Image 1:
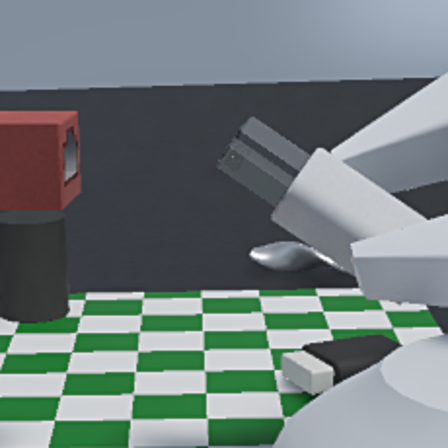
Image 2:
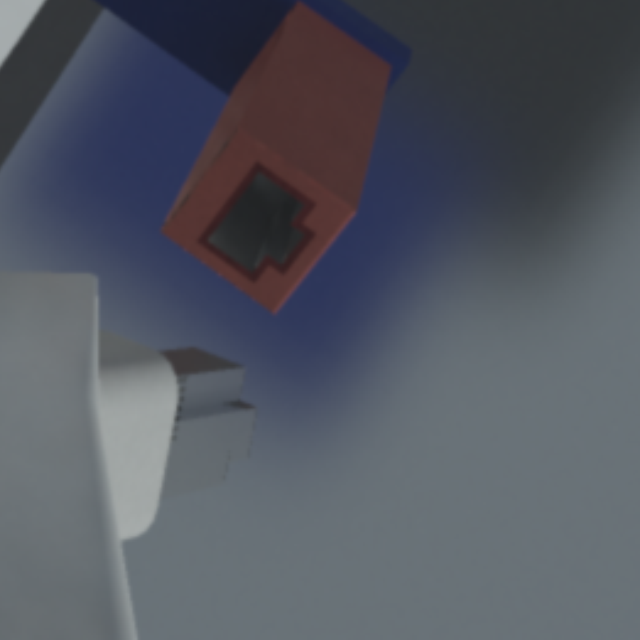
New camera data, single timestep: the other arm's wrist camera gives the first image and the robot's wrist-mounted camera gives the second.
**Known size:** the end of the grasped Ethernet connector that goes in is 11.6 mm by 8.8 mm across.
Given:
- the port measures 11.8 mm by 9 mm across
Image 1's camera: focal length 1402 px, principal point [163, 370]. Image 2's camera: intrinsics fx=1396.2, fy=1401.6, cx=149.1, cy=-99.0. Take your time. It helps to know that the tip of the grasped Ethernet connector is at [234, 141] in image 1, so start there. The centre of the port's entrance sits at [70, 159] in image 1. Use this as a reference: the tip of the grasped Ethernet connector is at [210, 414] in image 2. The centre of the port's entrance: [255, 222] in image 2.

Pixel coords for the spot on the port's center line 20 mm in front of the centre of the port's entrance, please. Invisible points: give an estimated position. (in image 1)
[165, 160]
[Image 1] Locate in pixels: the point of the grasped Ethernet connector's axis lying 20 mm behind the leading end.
[314, 195]
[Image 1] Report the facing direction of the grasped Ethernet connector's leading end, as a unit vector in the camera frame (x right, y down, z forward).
[-0.82, -0.57, 0.02]
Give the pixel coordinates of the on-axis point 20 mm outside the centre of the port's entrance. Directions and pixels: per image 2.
[224, 304]
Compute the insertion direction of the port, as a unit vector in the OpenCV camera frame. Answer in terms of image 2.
[0.24, -0.23, 0.94]
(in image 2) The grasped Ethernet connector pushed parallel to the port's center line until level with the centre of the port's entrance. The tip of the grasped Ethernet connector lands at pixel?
[265, 256]
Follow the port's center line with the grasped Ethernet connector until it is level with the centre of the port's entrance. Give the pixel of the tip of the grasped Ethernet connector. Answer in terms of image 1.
[73, 140]
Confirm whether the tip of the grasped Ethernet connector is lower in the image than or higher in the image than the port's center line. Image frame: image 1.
Higher
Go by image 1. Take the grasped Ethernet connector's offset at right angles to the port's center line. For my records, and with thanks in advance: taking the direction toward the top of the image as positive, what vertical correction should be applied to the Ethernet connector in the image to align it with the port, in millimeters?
-4 mm
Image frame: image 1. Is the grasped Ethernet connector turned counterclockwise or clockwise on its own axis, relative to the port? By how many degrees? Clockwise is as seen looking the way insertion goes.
31 degrees counterclockwise
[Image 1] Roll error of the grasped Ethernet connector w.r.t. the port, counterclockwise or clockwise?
Counterclockwise
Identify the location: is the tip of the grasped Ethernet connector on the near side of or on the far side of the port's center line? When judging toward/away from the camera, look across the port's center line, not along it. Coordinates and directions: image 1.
Far side
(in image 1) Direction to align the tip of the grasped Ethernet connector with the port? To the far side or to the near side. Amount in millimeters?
2 mm to the near side
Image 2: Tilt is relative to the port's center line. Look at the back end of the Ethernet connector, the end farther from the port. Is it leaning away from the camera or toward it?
Toward it
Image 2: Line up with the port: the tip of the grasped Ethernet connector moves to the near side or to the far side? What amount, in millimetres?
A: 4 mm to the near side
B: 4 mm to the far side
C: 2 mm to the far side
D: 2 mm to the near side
A
